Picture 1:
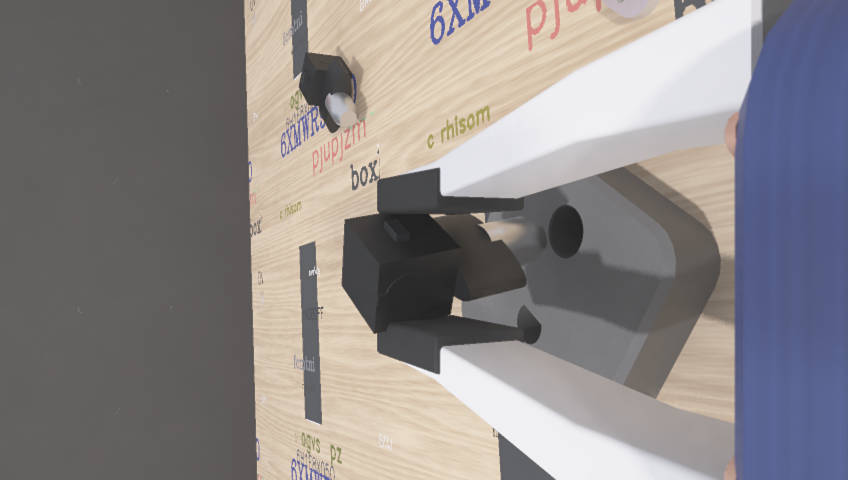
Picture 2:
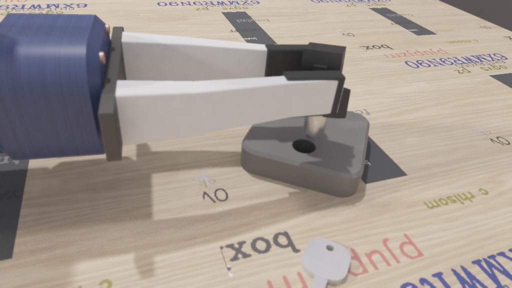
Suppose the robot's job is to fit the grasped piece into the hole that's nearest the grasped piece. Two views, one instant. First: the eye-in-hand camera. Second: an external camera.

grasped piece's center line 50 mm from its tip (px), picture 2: [324, 54]
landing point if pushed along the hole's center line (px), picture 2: [311, 143]
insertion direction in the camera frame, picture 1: [0.88, 0.00, 0.47]
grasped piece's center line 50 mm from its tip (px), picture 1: [372, 273]
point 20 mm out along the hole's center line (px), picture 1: [504, 231]
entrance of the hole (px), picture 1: [565, 231]
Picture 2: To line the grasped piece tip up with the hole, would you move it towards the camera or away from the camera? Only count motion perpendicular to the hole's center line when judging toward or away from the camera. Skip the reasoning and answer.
towards
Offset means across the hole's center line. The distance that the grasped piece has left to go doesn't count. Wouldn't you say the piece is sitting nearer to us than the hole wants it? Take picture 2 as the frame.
No
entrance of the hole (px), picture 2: [303, 146]
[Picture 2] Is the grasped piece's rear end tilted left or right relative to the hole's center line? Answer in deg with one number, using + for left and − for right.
3
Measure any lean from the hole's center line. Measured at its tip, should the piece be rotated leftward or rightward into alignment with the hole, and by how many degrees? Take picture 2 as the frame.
Leftward, 3°
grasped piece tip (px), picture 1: [537, 237]
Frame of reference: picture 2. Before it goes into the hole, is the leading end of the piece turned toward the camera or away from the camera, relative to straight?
toward
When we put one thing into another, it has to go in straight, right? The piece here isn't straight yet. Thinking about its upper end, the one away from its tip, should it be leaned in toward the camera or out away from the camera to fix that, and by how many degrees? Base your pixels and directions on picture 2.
In toward the camera, 10 degrees.
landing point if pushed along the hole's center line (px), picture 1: [552, 237]
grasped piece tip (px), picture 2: [313, 136]
